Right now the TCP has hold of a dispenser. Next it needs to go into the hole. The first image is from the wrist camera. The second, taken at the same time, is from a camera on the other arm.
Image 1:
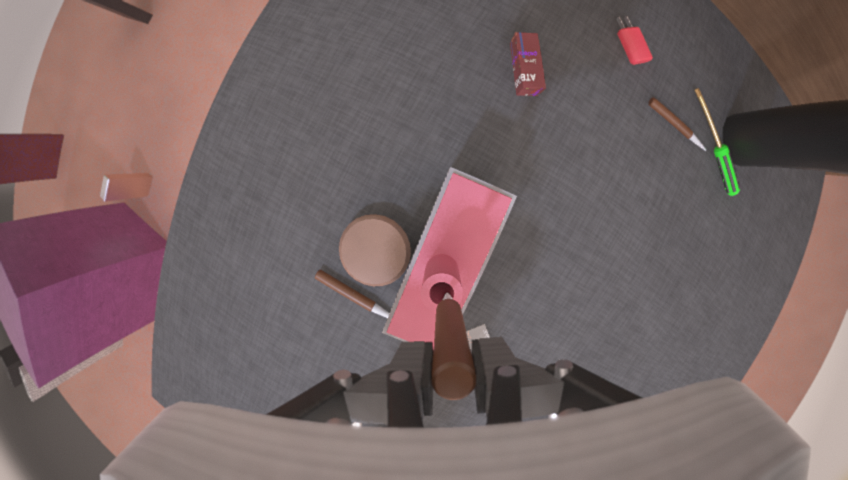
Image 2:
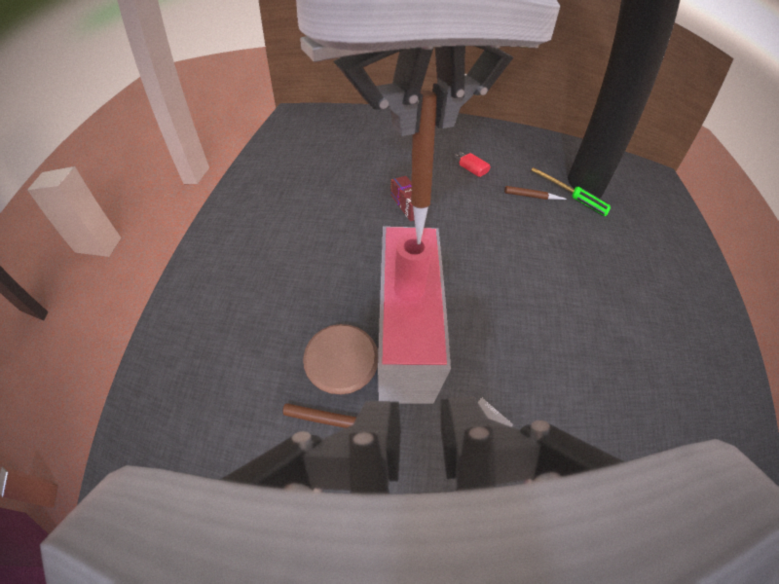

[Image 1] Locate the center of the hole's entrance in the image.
(441, 293)
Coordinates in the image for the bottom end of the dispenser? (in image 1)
(447, 294)
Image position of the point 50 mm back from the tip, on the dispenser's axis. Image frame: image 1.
(449, 321)
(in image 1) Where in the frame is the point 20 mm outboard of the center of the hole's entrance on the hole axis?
(441, 306)
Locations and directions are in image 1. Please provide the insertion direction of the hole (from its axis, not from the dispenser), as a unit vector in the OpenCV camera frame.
[0.06, -0.18, 0.98]
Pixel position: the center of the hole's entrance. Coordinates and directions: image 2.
(414, 246)
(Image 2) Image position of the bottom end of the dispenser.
(418, 243)
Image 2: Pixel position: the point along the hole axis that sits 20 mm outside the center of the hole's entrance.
(416, 226)
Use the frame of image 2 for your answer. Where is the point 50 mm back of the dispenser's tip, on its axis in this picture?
(421, 180)
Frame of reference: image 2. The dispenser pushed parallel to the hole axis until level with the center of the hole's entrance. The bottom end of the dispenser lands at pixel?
(418, 245)
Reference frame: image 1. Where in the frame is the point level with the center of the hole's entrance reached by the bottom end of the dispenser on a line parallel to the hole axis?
(447, 293)
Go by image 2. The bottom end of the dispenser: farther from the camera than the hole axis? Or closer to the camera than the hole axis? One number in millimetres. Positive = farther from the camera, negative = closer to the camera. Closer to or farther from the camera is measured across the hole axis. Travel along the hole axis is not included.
+1.7
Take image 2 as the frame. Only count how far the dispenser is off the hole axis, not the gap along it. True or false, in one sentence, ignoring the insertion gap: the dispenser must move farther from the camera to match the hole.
False, it must not move farther from the camera.
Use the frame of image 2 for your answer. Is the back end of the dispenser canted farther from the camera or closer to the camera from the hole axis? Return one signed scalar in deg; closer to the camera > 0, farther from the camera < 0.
-6
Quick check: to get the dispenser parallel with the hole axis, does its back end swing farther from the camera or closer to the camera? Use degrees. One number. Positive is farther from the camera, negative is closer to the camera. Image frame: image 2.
-6
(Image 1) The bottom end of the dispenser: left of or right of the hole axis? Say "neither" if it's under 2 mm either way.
Right
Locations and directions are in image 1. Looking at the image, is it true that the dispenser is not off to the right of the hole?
No
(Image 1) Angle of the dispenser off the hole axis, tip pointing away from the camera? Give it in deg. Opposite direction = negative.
+7
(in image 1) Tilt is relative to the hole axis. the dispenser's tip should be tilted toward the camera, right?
yes
